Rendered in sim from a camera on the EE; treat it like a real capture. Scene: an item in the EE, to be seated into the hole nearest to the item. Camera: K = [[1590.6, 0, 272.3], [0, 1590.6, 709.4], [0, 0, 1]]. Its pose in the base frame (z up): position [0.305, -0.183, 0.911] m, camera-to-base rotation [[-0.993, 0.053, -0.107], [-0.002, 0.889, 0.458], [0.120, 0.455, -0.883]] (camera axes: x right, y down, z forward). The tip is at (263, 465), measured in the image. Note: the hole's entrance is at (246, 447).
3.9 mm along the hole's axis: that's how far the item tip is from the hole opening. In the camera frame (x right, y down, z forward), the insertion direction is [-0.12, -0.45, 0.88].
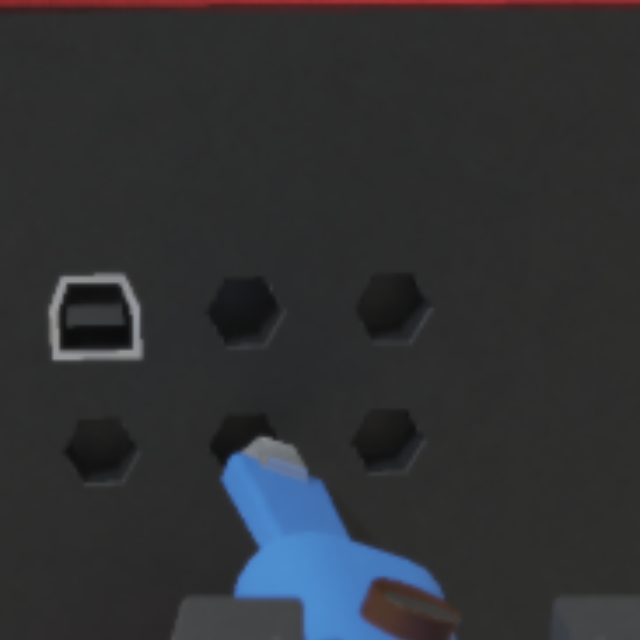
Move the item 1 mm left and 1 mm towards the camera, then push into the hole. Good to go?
Not yet. Tilt the item's rear end 3° left, pivoting on its tip. Roll it 22° counterclockwise, as seen from its rear end. Then make that move, and slide it straight in.
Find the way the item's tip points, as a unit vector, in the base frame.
[0.04, 0.02, -1.00]
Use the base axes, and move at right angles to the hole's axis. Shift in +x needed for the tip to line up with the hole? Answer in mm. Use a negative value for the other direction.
+2
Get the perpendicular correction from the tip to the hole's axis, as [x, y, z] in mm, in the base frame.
[1.6, -1.0, 0.0]
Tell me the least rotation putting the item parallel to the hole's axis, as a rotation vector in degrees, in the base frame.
[-1, 2, 0]
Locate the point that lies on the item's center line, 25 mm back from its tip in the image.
(301, 536)
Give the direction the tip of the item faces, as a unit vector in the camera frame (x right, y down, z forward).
[-0.16, -0.43, 0.89]
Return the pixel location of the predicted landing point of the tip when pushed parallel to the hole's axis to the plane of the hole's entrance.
(260, 455)
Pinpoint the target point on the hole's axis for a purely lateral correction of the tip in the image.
(250, 457)
